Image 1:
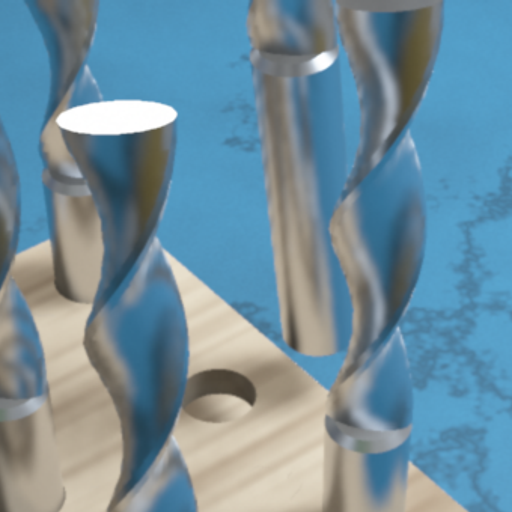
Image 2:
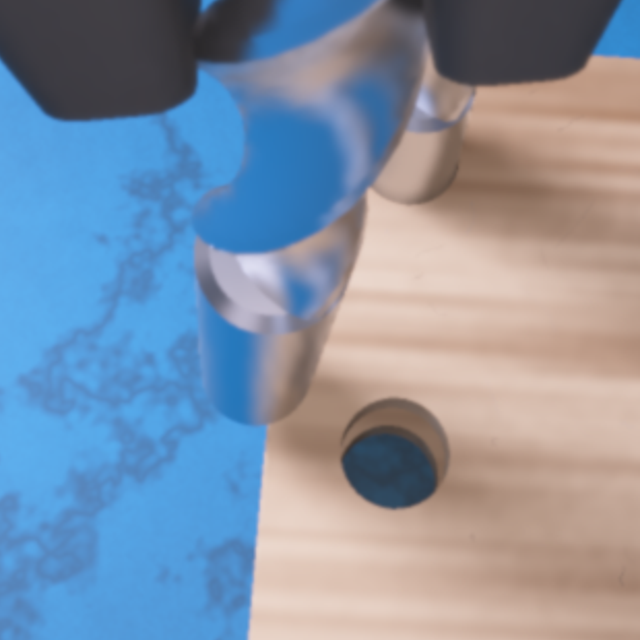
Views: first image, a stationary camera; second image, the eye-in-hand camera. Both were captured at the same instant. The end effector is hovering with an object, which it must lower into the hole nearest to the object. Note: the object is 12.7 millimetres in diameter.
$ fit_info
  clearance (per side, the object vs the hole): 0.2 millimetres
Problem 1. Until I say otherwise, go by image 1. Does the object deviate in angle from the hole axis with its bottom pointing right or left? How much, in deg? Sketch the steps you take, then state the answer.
Bottom at (321, 335)
50 mm back along its center line: (296, 71)
If it were straight, that would be at (327, 71)
The difference has a component of 31.2 px left
At about 7.02 px/mm, that's 31.2 / 7.02 = 4.4 mm
Its rear end leans asin(4.4 / 50) = 5° that way, so its bottom points right
So: Right, 5°
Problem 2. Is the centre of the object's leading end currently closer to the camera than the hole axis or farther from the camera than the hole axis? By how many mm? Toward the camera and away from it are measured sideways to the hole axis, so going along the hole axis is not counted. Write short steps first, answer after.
Bottom at (321, 335), hole at (217, 395)
Gap along the axis ≈ 8.6 mm
Pushed straight in, it lands at (320, 374)
Its miss has a component of 20.0 px farther from the camera
Scale that way ≈ 4.1 px/mm
Offset = 20.0 / 4.1 = 4.9 mm
So: Farther, 4.9 mm
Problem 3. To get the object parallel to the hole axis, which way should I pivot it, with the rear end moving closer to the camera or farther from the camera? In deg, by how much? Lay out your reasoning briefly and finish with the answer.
If it were straight, the object would be seen about 48° from end-on
It's seen about 49° from end-on
Its rear end leans 49 - 48 = 1° farther from the camera, so its bottom points closer to the camera
So: Closer, 1°
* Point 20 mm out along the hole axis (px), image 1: (213, 303)
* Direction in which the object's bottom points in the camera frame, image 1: [0.09, 0.66, 0.74]
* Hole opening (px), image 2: (395, 452)
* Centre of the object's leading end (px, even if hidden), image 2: (256, 371)
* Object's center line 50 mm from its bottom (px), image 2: (272, 265)
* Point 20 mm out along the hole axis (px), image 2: (405, 418)
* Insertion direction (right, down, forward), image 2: [-0.04, 0.42, 0.91]
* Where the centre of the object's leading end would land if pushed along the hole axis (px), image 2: (259, 388)
